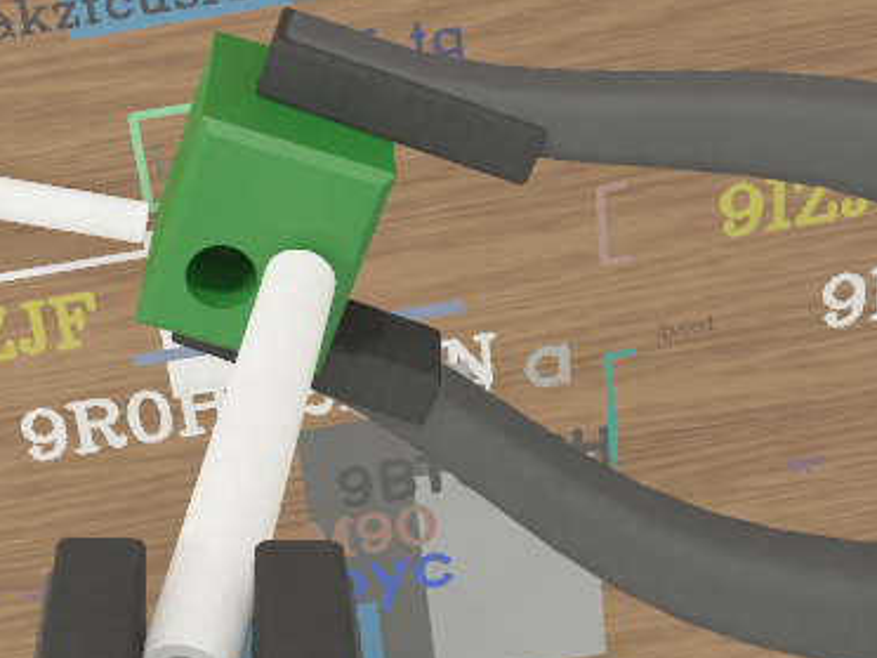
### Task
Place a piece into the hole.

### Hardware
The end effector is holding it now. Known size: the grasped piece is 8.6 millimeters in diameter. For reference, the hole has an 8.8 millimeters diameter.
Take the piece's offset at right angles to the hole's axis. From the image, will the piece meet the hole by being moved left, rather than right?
Yes

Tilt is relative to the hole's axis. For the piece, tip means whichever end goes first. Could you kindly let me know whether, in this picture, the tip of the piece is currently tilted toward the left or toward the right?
The tip is tilted toward the right.

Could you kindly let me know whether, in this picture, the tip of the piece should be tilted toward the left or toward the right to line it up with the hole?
The tip should be tilted toward the left.

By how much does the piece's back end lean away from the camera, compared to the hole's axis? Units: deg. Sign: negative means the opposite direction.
6

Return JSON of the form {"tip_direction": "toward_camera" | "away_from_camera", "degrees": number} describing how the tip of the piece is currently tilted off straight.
{"tip_direction": "toward_camera", "degrees": 6}

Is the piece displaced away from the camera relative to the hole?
No

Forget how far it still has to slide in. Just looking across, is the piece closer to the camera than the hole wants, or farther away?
closer
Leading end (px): (300, 279)
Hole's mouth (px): (221, 277)
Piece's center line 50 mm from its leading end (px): (216, 572)
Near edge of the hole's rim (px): (222, 245)
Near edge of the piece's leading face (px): (301, 249)
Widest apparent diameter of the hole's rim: 72 px
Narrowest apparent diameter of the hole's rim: 63 px
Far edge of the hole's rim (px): (219, 309)
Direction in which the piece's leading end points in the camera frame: [0.20, -0.47, 0.86]
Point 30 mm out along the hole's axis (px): (207, 414)
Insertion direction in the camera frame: [0.05, -0.39, 0.92]

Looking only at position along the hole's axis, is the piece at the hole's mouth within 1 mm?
Yes
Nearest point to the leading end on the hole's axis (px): (220, 281)
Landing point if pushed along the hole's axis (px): (300, 276)
